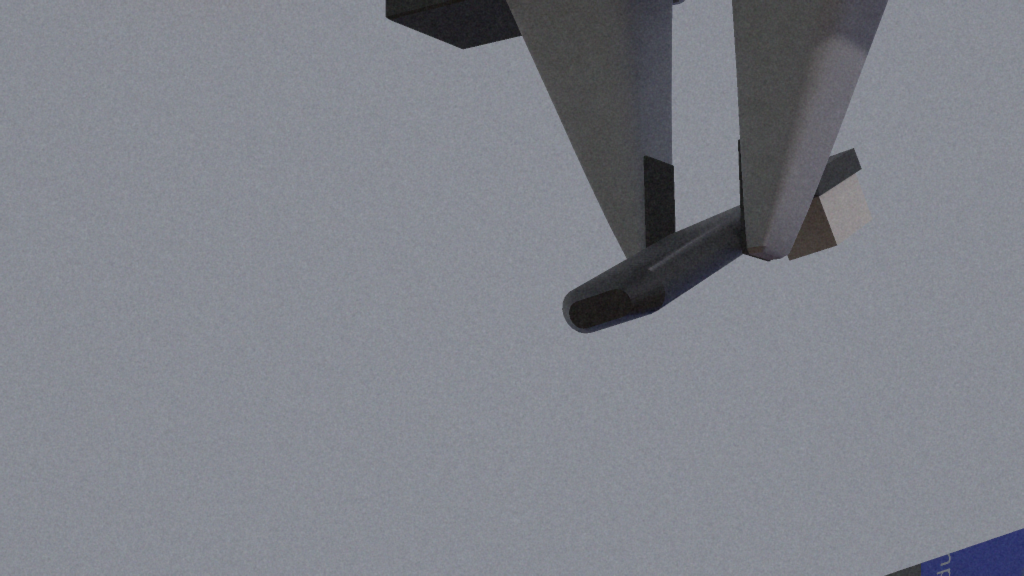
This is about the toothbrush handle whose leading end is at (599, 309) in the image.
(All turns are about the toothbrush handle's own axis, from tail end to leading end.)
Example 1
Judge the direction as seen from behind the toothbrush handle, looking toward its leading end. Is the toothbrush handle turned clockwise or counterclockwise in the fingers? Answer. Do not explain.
Clockwise
